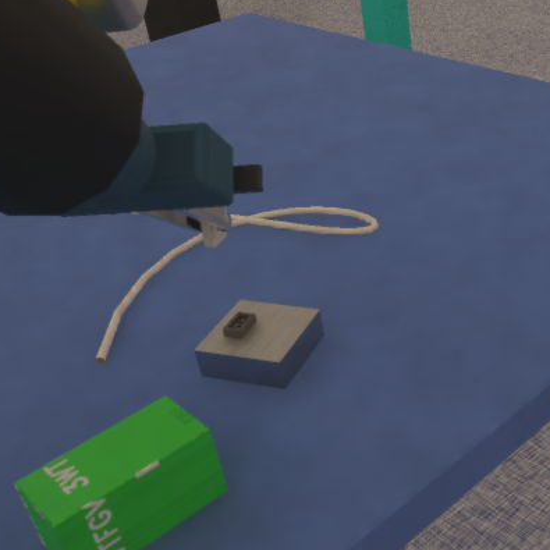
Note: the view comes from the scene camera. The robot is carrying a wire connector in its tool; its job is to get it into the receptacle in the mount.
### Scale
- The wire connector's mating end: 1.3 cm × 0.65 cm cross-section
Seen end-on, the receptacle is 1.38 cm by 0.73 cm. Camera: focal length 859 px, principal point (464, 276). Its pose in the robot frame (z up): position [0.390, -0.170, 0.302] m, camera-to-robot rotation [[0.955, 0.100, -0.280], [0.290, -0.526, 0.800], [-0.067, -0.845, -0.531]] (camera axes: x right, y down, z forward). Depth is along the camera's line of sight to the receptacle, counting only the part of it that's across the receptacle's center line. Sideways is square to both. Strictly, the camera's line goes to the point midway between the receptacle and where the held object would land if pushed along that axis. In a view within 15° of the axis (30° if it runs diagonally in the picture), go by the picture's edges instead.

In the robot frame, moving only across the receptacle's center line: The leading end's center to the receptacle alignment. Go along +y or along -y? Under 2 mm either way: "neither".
+y
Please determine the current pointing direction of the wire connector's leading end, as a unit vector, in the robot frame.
[-0.09, 0.03, -1.00]
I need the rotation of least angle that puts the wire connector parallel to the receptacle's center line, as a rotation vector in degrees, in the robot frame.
[-2, -5, 0]
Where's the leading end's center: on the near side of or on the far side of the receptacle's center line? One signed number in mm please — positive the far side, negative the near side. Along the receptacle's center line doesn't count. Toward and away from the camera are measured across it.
-4.3
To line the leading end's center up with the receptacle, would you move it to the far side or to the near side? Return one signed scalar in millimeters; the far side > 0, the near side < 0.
4.3
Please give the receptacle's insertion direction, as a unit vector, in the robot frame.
[0.00, 0.00, -1.00]
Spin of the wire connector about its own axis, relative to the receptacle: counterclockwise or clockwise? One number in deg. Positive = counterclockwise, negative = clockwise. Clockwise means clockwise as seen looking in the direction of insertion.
-1
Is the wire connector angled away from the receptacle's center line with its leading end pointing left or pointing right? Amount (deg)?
left, 3 deg
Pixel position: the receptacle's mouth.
(238, 321)
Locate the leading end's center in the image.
(215, 241)
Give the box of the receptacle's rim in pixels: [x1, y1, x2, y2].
[227, 313, 250, 328]
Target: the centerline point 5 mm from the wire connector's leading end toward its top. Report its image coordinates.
(214, 233)
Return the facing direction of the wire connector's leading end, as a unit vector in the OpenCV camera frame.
[-0.01, 0.82, 0.58]
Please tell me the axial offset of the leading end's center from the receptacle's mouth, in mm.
56.2 mm
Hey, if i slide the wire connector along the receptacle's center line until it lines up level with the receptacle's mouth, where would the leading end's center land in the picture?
(237, 325)
